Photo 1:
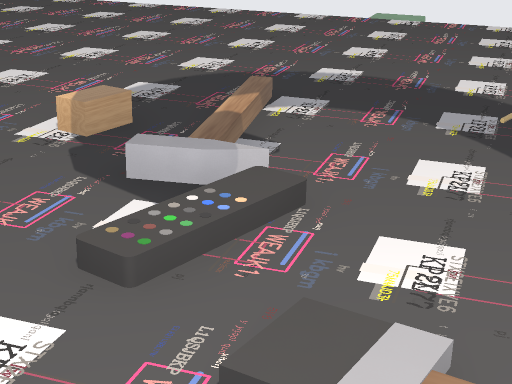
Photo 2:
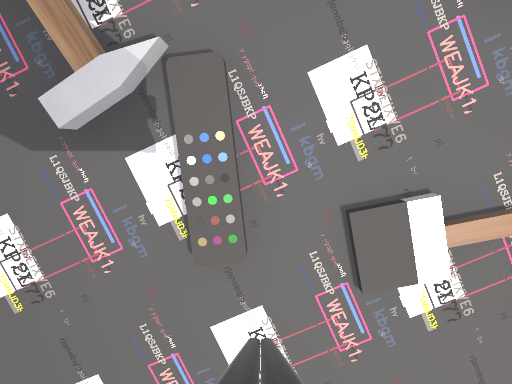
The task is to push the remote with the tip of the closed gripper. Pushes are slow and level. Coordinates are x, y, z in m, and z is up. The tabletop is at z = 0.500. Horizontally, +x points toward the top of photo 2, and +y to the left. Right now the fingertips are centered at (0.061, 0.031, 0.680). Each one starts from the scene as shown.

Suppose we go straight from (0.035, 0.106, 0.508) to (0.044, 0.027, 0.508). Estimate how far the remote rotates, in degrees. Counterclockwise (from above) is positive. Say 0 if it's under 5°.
33

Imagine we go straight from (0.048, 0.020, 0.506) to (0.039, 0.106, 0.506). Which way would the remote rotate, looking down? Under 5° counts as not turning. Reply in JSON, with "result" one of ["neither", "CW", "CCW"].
{"result": "CW"}

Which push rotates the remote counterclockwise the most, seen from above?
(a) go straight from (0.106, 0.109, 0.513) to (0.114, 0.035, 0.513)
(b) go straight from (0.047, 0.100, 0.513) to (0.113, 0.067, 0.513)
(b)

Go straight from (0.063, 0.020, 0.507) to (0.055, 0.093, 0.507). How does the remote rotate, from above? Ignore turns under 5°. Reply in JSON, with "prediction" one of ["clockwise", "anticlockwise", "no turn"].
{"prediction": "clockwise"}

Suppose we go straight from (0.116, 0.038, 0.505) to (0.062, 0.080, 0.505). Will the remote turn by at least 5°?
Yes
